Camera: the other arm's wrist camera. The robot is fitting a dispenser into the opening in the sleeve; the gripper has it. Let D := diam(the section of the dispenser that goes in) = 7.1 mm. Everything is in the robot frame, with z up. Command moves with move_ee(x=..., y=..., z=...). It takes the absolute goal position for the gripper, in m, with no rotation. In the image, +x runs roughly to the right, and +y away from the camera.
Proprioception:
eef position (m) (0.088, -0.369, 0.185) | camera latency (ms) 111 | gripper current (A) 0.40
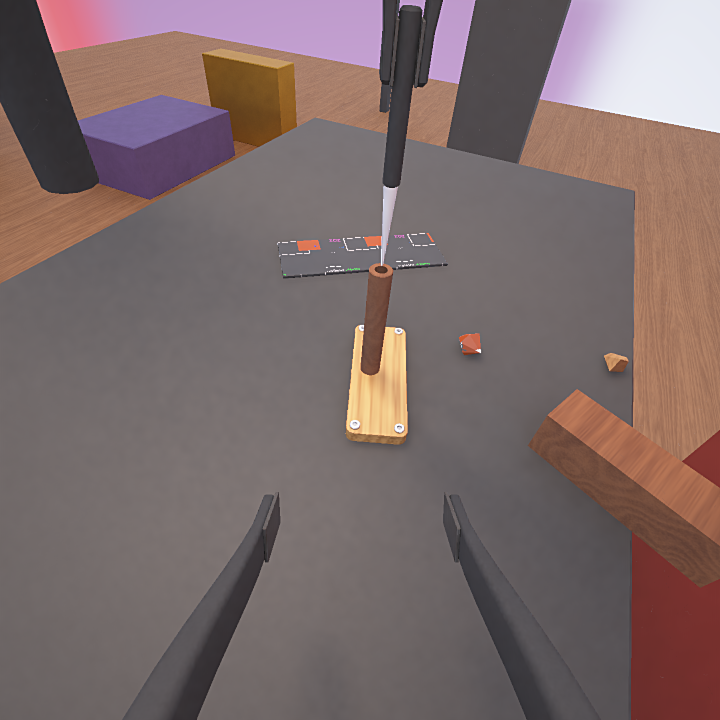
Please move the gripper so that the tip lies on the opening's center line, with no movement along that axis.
move_ee(x=0.088, y=-0.369, z=0.185)
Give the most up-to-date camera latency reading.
111 ms
